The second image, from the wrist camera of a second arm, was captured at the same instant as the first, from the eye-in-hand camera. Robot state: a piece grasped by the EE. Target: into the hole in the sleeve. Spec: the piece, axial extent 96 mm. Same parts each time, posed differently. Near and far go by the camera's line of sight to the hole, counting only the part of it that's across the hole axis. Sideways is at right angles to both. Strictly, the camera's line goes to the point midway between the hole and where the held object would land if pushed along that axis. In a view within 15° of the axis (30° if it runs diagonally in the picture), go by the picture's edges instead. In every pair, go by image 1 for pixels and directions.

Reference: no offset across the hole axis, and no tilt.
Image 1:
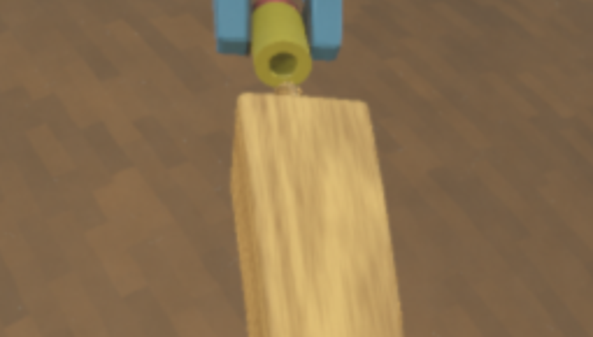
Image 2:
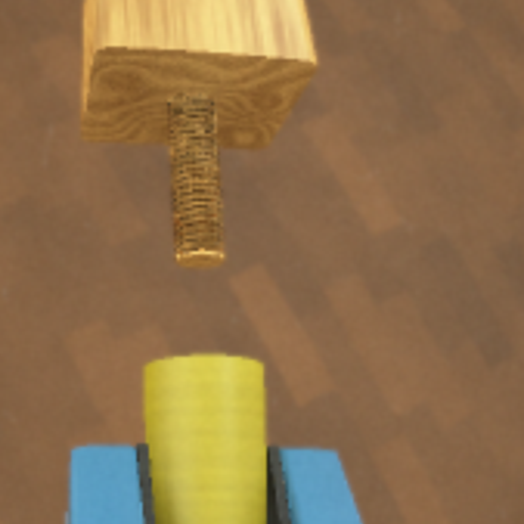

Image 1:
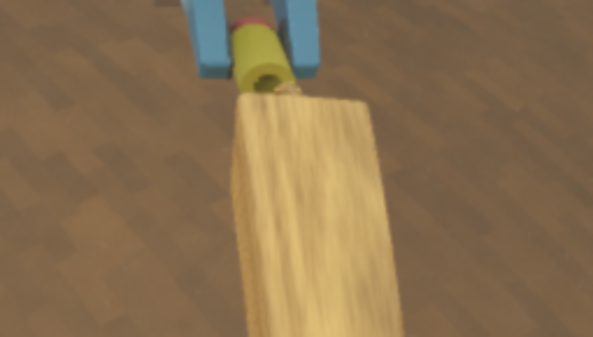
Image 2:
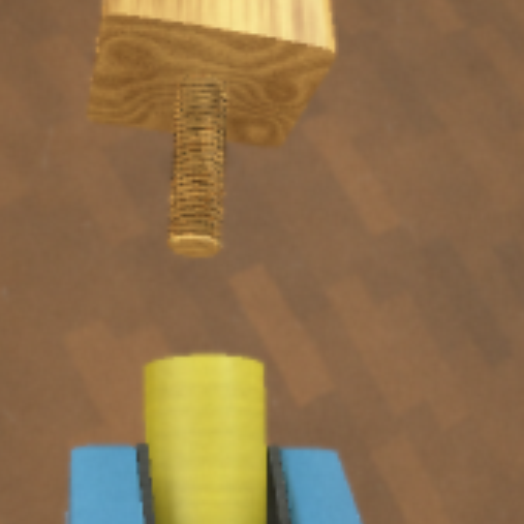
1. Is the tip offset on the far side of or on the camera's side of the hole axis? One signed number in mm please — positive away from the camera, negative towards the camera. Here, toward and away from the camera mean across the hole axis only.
-5
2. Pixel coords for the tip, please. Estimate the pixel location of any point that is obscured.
[287, 92]
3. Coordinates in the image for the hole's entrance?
[267, 86]

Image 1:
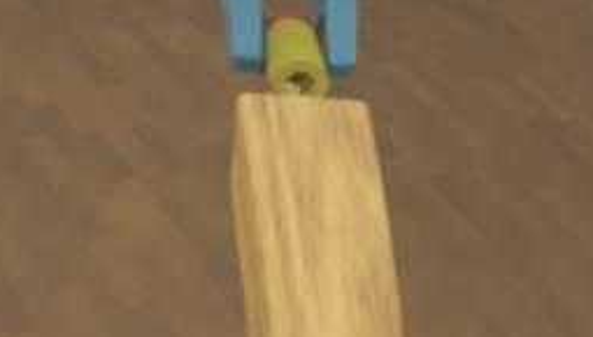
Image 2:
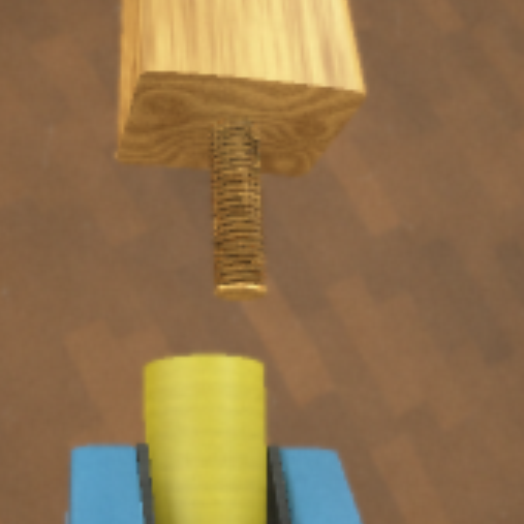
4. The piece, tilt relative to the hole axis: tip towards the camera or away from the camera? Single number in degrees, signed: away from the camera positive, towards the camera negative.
0.4
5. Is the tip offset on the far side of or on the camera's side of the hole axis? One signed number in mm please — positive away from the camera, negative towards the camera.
-4
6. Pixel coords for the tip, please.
[287, 92]
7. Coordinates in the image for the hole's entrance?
[299, 84]
